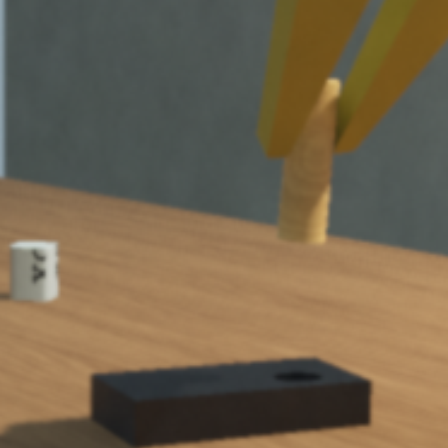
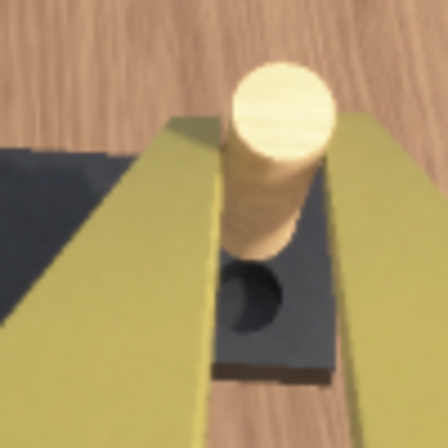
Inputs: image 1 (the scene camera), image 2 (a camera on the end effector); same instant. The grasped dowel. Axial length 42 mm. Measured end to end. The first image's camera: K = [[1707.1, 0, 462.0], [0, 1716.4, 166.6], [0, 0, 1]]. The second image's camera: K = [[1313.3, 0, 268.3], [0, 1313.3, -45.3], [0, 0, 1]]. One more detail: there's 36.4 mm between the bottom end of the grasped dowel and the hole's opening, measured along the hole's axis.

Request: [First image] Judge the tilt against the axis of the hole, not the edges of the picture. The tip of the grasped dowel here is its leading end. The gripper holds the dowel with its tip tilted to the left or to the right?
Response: The tip is tilted to the left.

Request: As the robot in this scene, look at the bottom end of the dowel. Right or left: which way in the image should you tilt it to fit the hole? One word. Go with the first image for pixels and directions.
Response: right

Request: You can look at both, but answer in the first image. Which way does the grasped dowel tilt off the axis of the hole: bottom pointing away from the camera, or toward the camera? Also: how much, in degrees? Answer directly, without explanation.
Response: 1.1 degrees away

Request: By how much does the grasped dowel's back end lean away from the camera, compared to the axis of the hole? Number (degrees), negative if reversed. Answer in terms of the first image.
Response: -1.1
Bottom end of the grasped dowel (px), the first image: (300, 239)
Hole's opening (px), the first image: (297, 376)
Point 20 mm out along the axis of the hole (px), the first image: (299, 301)
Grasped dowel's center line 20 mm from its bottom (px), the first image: (307, 164)
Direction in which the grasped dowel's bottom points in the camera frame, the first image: [-0.10, 0.99, 0.08]
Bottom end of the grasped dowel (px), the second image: (252, 219)
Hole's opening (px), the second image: (244, 295)
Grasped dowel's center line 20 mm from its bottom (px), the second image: (265, 173)
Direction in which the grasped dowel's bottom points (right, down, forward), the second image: [-0.10, 0.49, 0.87]
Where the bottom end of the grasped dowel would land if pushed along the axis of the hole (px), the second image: (245, 295)
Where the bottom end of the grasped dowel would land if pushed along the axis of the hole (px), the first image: (298, 376)
